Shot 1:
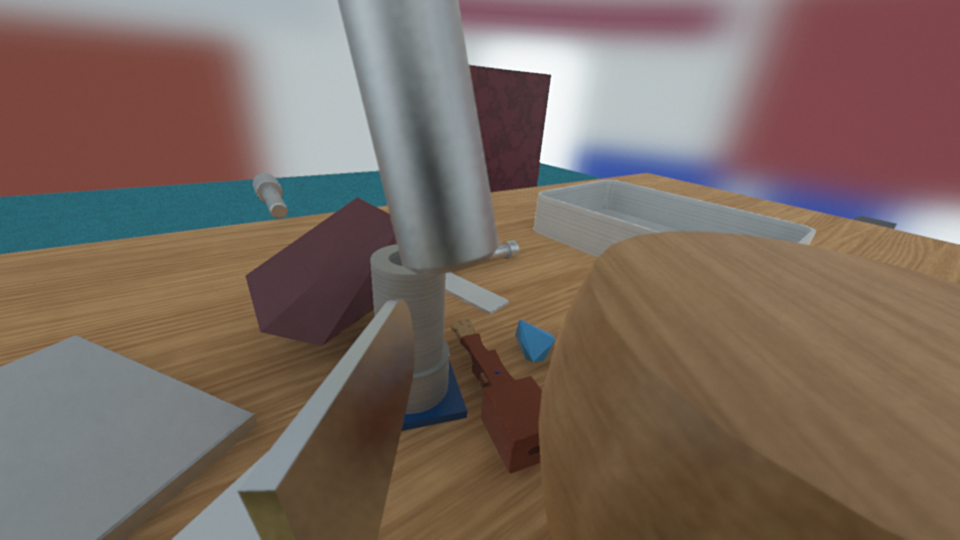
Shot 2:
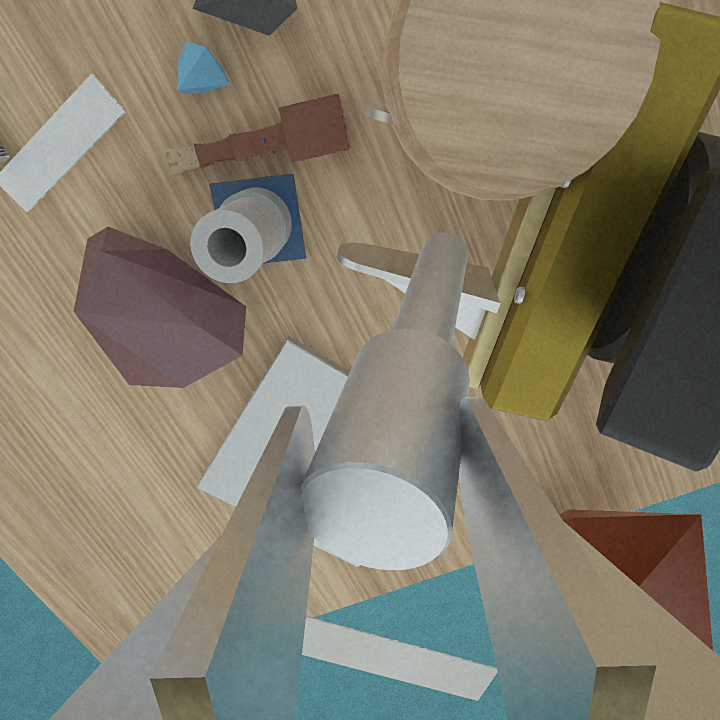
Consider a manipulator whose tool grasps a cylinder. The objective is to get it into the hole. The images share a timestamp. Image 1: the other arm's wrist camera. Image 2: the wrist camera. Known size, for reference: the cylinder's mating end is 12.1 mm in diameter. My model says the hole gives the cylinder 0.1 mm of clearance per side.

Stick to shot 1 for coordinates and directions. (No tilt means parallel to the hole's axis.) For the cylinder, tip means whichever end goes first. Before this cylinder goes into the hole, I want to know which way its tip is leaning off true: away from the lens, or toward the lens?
Toward the lens

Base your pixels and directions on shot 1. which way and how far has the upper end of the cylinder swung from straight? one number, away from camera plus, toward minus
+12.3°

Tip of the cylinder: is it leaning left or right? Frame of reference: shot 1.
Right.

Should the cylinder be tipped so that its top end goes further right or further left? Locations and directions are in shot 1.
right

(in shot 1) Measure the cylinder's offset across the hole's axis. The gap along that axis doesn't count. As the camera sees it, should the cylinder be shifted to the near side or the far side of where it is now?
the far side

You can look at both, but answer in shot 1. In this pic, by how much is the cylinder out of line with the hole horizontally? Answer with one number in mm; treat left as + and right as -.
-8 mm
